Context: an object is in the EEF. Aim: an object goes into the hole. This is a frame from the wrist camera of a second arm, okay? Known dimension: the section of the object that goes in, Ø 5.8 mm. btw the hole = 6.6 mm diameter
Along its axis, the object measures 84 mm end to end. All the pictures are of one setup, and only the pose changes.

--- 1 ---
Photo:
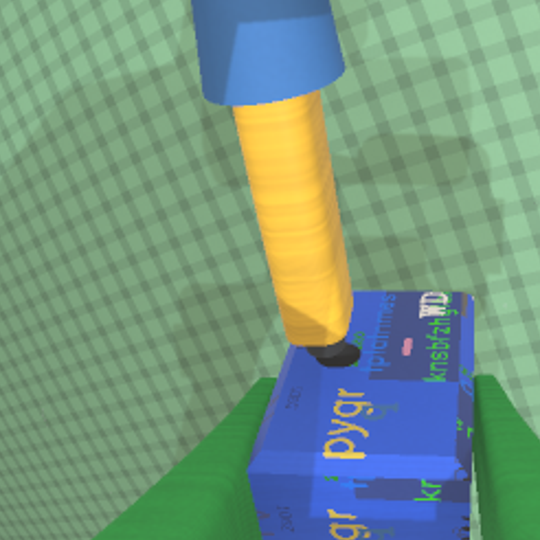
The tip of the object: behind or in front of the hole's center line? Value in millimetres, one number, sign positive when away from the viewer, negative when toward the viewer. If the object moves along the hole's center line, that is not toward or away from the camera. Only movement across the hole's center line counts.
-2
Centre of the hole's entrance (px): [338, 354]
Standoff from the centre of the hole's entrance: 3 mm

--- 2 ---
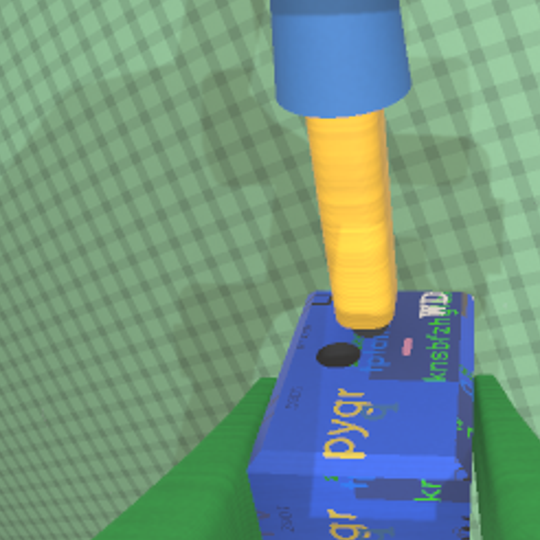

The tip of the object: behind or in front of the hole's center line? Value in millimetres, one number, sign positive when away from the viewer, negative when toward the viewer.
6
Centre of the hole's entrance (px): [338, 354]
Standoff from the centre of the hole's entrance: 1 mm

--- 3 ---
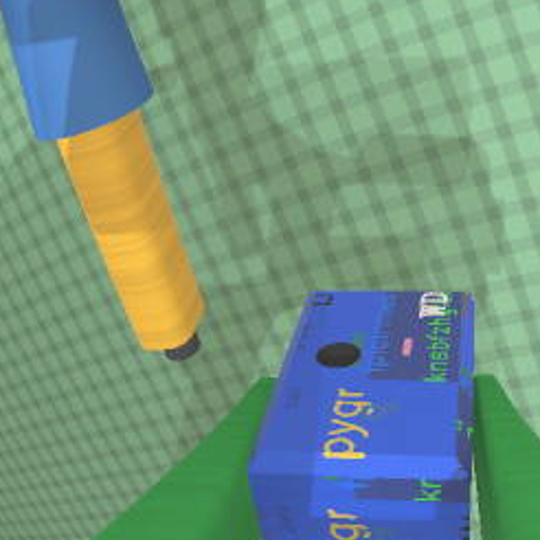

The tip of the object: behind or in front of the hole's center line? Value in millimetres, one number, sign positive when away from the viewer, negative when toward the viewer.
8
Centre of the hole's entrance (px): [338, 354]
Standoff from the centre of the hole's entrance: 1 mm

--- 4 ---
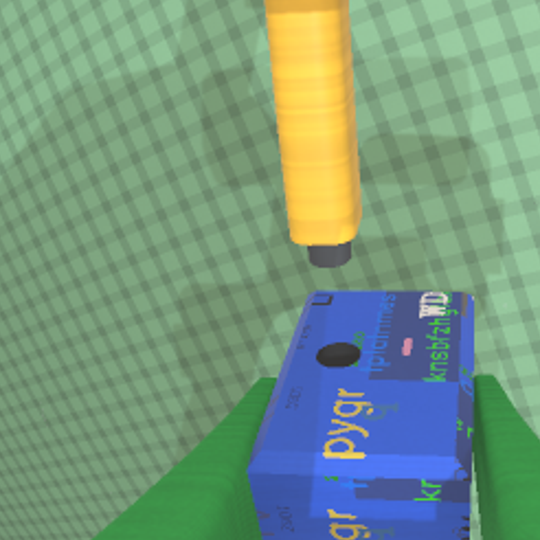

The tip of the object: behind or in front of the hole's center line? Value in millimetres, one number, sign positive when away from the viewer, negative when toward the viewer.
0
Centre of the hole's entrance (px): [338, 354]
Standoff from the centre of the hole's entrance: 16 mm

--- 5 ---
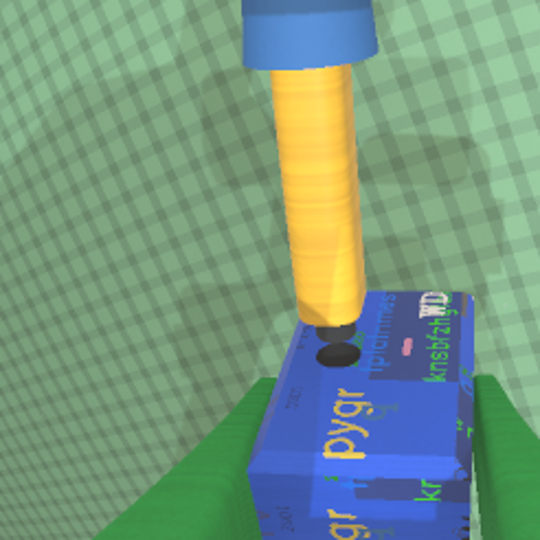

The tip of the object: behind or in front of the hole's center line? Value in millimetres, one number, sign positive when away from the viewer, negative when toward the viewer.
0
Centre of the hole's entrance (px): [338, 354]
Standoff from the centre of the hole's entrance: 4 mm
